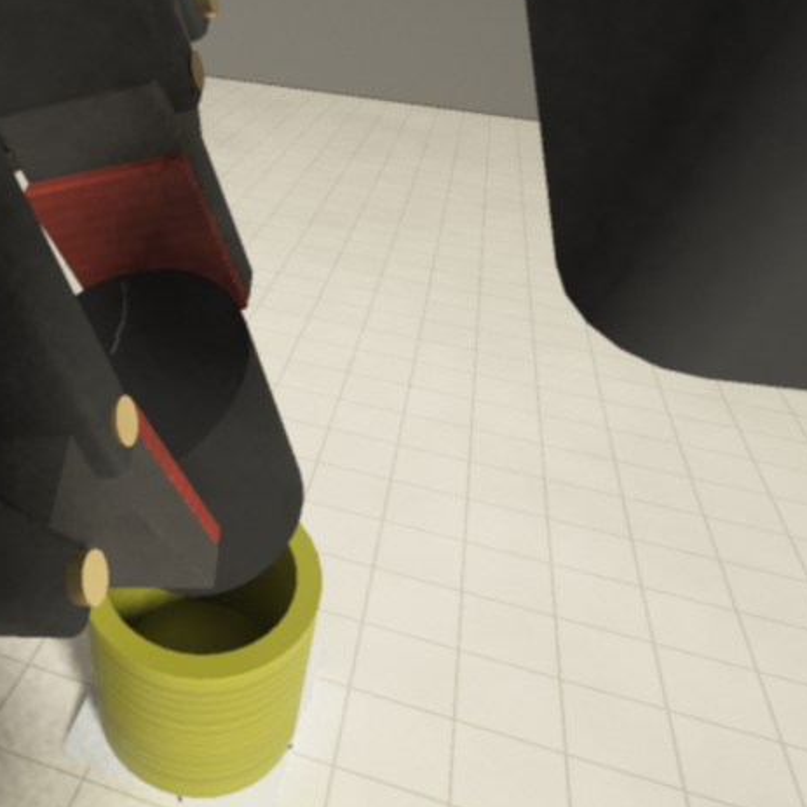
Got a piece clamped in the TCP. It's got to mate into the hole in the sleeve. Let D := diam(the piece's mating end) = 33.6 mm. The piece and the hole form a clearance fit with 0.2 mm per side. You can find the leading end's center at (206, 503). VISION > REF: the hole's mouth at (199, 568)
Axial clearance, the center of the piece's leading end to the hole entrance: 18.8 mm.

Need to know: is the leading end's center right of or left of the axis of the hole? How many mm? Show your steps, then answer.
Leading end at (206, 503), hole at (199, 568)
Gap along the axis ≈ 18.8 mm
Pushed straight in, it lands at (205, 572)
Its miss has a component of 5.4 px right
Scale that way ≈ 5.71 px/mm
Offset = 5.4 / 5.71 = 0.9 mm
Final answer: 0.9 mm right
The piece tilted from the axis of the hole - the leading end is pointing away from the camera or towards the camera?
away
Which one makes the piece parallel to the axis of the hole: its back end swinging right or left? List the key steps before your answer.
Leading end at (206, 503)
30 mm back along its center line: (136, 398)
If it were straight, that would be at (210, 364)
The difference has a component of 73.2 px left
At about 7.34 px/mm, that's 73.2 / 7.34 = 10.0 mm
Its back end leans asin(10.0 / 30) = 19° that way, so its leading end points right
Final answer: right
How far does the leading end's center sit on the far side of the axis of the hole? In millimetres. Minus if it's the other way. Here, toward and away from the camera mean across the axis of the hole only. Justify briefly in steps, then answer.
Leading end at (206, 503), hole at (199, 568)
Gap along the axis ≈ 18.8 mm
Pushed straight in, it lands at (205, 572)
Its miss has a component of 3.1 px towards the camera
Scale that way ≈ 4.72 px/mm
Offset = 3.1 / 4.72 = 0.7 mm
Final answer: -0.7
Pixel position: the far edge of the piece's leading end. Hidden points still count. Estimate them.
(203, 424)
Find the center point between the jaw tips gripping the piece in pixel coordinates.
(158, 418)
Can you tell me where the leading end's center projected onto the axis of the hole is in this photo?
(201, 500)
